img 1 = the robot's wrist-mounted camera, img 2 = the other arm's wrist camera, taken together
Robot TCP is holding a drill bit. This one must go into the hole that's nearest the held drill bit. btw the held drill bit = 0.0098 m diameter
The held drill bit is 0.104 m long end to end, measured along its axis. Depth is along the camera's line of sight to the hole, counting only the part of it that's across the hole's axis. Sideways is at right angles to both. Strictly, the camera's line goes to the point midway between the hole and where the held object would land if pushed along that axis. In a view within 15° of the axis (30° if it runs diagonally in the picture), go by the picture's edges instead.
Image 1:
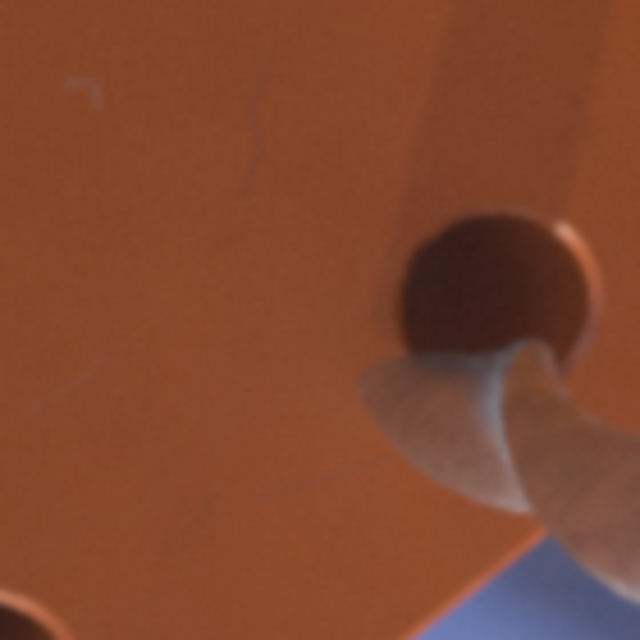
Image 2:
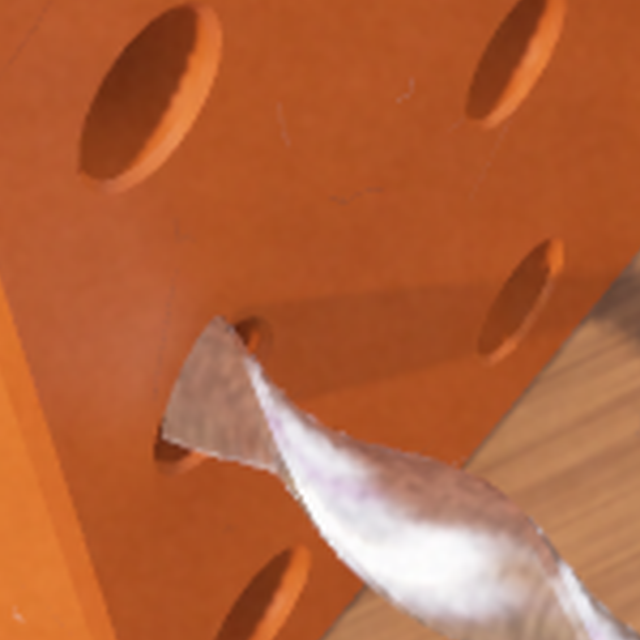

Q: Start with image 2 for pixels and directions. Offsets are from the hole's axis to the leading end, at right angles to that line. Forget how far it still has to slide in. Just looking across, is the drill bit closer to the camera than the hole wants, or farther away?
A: closer
